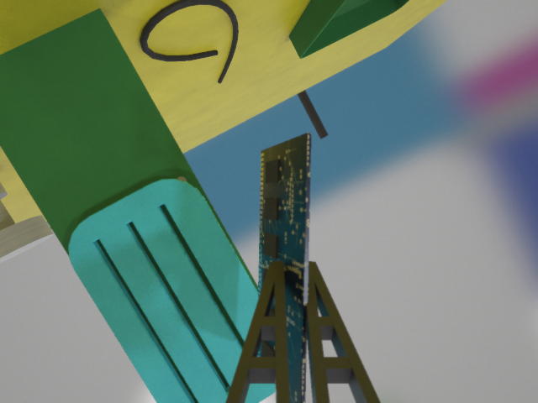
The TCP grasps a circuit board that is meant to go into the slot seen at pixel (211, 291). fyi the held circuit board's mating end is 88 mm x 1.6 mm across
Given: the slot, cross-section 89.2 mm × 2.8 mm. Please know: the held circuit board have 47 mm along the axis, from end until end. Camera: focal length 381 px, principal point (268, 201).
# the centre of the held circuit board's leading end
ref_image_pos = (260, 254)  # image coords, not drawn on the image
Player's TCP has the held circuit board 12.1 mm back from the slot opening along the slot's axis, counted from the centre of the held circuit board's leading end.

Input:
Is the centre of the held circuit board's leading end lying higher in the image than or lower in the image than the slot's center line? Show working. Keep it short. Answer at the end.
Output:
Leading end at (260, 254), slot at (211, 291)
Gap along the axis ≈ 12.1 mm
Pushed straight in, it lands at (257, 249)
Its miss has a component of 40.4 px toward the top of the picture
Scale that way ≈ 2.19 px/mm
Offset = 40.4 / 2.19 = 18.4 mm
Answer: Higher

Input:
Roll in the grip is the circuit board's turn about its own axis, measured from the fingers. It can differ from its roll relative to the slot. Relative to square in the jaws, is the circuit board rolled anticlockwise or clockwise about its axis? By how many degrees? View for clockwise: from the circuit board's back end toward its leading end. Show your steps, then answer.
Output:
Across its leading end, its midline runs from (258, 353) to (262, 155)
Square in the fingers, that would run from (260, 353) to (260, 155)
So it's rolled about 1° clockwise
Answer: Clockwise, 1 degree

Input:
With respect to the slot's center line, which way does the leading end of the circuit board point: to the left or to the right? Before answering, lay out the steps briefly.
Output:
Leading end at (260, 254)
30 mm back along its center line: (285, 267)
If it were straight, that would be at (271, 270)
The difference has a component of 14.8 px to the right
At about 2.84 px/mm, that's 14.8 / 2.84 = 5.2 mm
Its back end leans asin(5.2 / 30) = 10° that way, so its leading end points to the left
Answer: Left

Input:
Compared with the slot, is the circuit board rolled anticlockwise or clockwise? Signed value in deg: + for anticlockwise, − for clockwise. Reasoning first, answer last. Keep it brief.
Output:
Across its leading end, its midline runs from (258, 353) to (262, 155)
Matched to the slot, that would run from (304, 335) to (212, 167)
So it's rolled about 31° clockwise
Answer: -31

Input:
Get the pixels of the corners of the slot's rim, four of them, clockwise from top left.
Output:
(159, 208), (165, 205), (260, 370), (255, 373)

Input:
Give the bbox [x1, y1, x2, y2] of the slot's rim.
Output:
[159, 205, 260, 373]

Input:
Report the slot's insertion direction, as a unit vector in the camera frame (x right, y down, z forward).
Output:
[-0.15, -0.04, 0.99]

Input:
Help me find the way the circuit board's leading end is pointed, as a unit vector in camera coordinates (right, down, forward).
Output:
[-0.32, -0.01, 0.95]

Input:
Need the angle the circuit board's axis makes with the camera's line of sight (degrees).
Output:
19 degrees

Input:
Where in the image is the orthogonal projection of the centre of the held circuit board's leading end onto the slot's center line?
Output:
(211, 299)
